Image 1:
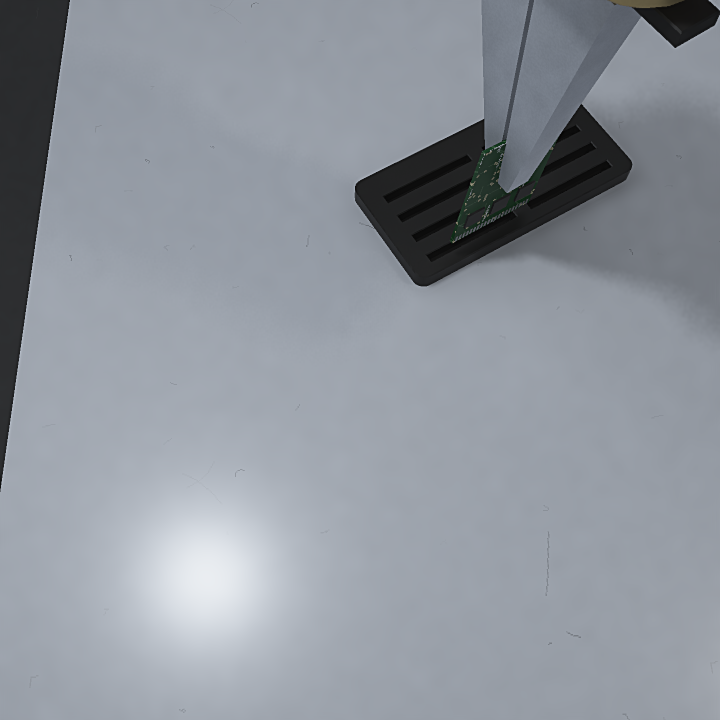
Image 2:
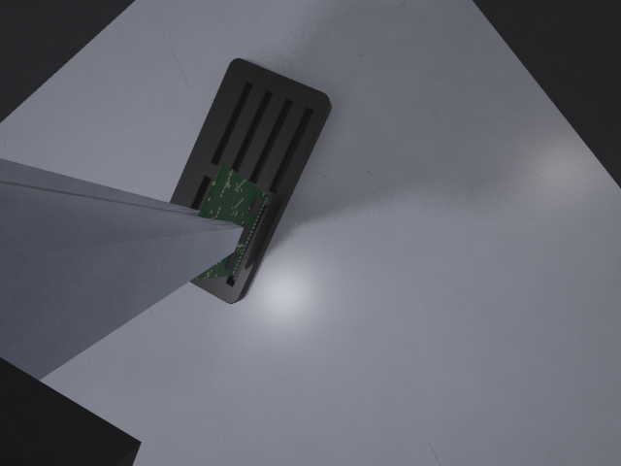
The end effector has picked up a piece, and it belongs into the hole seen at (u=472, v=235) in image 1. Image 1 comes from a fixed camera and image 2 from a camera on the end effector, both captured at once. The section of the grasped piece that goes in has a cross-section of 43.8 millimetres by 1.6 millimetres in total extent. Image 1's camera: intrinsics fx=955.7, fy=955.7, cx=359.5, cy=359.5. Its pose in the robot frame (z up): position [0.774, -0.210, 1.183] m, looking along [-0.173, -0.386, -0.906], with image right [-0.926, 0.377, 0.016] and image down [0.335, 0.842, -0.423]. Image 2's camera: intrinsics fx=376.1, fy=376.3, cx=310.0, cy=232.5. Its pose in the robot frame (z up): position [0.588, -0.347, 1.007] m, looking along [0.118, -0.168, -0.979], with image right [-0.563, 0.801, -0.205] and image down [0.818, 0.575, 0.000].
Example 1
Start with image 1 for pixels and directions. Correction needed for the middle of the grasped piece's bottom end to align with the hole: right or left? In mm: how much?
left, 6.1 mm

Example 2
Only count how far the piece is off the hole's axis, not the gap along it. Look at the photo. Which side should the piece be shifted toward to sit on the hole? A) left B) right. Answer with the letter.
A

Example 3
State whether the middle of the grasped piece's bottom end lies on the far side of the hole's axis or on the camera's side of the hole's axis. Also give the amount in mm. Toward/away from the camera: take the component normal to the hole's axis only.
far side, 3.9 mm

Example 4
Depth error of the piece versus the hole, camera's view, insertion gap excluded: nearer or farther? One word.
farther

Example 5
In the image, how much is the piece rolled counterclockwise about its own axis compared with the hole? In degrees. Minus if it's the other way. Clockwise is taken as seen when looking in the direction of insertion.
3

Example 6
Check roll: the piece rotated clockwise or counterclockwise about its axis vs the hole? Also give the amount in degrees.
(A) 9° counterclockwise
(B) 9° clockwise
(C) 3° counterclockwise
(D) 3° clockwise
C

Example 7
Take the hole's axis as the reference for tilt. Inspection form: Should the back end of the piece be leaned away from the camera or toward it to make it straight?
The back end should be leaned 3° toward the camera.

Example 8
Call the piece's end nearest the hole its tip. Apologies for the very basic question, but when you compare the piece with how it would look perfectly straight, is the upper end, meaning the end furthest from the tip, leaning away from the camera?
Yes

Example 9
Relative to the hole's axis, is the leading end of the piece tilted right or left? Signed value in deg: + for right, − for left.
-5

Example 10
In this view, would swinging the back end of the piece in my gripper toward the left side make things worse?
No
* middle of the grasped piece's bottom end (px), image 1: [489, 221]
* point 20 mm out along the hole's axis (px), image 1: [478, 209]
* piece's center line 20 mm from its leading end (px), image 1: [500, 194]
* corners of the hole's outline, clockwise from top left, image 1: [426, 254], [511, 209], [516, 216], [431, 261]
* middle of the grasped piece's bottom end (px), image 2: [250, 235]
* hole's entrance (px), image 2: [247, 245]
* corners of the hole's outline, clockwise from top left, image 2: [262, 204], [268, 207], [232, 286], [226, 282]
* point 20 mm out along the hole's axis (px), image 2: [231, 246]
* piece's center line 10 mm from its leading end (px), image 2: [243, 233]
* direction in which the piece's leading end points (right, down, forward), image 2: [0.14, 0.08, 0.99]
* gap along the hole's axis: 7.7 mm
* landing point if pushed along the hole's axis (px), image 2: [255, 234]
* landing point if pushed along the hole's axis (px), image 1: [487, 231]
